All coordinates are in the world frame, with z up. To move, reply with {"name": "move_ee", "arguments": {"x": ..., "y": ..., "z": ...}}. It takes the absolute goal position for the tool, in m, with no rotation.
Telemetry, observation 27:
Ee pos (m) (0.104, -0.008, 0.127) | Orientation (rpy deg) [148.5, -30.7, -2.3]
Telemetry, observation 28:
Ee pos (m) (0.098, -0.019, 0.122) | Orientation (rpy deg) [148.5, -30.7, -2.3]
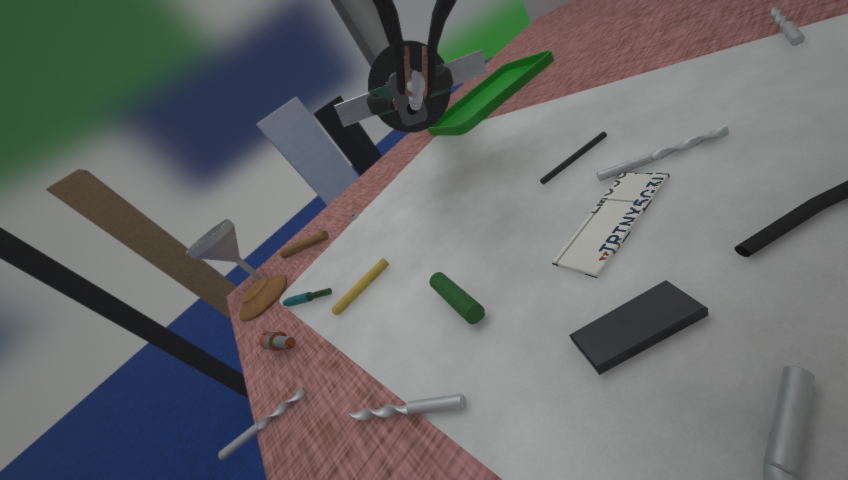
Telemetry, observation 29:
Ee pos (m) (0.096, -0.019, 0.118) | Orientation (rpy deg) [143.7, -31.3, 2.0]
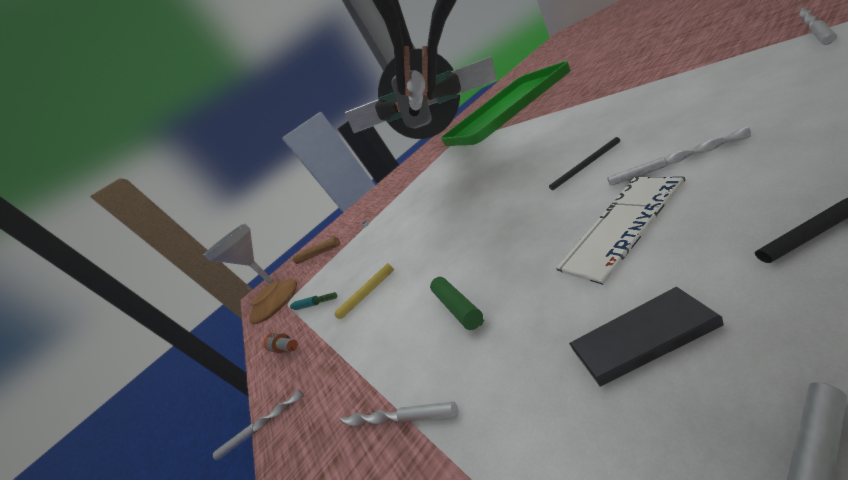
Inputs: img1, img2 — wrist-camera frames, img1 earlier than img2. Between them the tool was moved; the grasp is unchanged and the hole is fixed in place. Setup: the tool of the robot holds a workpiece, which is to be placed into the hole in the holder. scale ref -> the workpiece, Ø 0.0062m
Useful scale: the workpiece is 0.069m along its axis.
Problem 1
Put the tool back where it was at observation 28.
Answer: {"name": "move_ee", "arguments": {"x": 0.098, "y": -0.019, "z": 0.122}}
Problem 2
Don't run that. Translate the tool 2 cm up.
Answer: {"name": "move_ee", "arguments": {"x": 0.096, "y": -0.019, "z": 0.138}}
